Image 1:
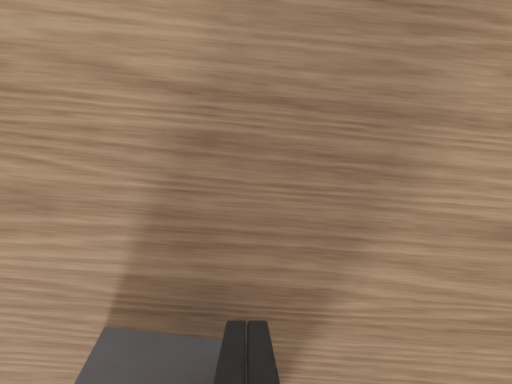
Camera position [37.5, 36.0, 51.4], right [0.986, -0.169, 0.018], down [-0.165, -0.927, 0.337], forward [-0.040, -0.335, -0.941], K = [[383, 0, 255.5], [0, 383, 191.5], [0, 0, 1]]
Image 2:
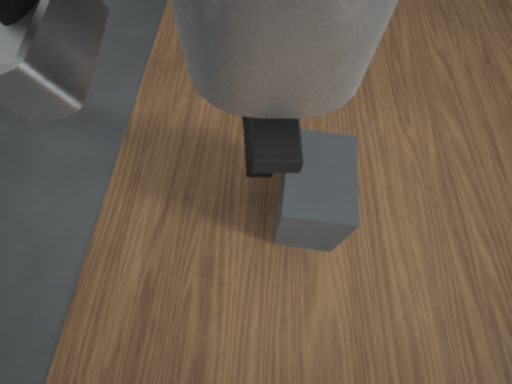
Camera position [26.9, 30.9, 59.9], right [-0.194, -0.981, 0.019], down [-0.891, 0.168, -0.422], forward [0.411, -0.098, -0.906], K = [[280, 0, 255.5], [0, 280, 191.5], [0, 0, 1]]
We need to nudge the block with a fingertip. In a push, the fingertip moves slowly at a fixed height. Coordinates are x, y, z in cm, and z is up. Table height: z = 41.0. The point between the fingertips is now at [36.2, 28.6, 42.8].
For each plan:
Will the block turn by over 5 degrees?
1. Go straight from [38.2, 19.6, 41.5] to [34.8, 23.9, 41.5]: No.
